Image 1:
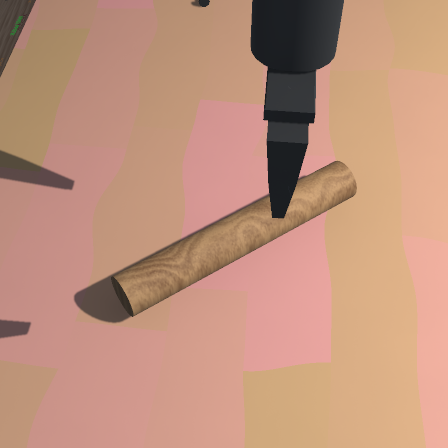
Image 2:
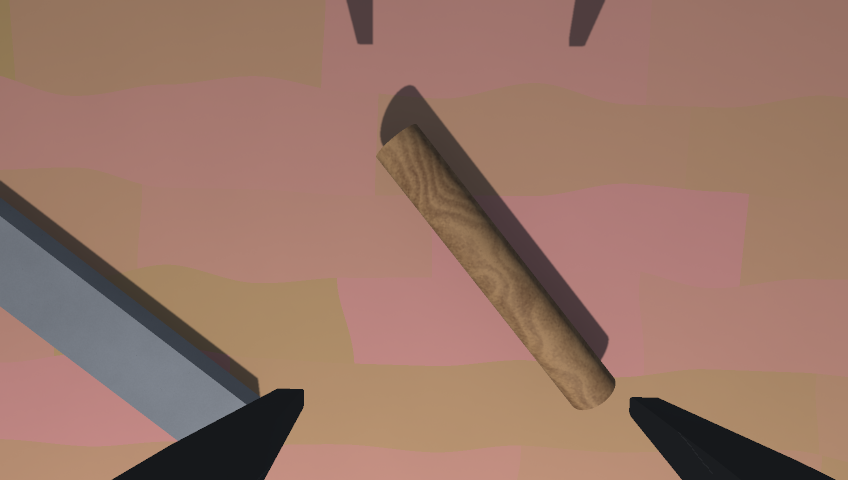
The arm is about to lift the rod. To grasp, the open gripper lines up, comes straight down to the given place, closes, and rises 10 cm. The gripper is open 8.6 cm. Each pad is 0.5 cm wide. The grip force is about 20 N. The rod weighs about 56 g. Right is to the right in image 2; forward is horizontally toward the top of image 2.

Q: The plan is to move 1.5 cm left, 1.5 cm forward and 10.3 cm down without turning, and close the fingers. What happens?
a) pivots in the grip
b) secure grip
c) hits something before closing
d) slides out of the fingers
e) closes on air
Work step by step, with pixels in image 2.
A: Open fingertips: (337, 277) and (504, 281)
Their height above the table: 1.9 cm
Way in: a finger hits the rod at (512, 287).
Answer: c

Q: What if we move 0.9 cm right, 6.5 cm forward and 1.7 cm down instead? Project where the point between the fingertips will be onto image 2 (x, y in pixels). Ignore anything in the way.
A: (492, 161)

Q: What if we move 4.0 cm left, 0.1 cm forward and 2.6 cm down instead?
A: (338, 358)
